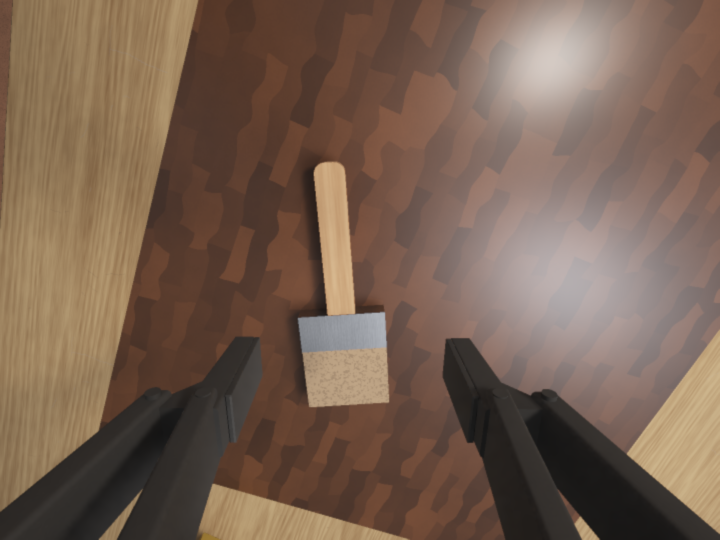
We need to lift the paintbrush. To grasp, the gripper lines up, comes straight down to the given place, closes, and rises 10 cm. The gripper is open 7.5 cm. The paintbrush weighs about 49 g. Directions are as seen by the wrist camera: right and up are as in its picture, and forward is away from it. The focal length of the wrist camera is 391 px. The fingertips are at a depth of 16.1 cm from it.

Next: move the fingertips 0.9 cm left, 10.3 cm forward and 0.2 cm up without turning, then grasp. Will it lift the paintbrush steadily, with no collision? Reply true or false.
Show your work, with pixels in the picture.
Open fingertips: (287, 320) and (398, 320)
Their height above the table: 0.9 cm
Way in: clear.
The fingers overlap it by 0.4 cm from their tips.
Width at the pads: 5.8 cm
Once gripped, the pads press on it head-on.
Weight: about 49 g
Center of mass: (342, 319), 0.1 cm horizontally from the middle of where it's gripped
The pads can hold that.
Answer: true

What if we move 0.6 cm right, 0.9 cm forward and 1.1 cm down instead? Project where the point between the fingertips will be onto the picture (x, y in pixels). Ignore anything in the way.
(366, 378)

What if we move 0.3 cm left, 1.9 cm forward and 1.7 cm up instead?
(347, 310)

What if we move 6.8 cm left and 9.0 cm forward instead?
(249, 325)

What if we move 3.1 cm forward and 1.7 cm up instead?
(354, 308)

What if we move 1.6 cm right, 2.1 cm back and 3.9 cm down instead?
(396, 477)

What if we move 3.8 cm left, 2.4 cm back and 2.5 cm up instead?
(244, 301)

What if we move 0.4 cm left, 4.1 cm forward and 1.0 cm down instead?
(346, 358)
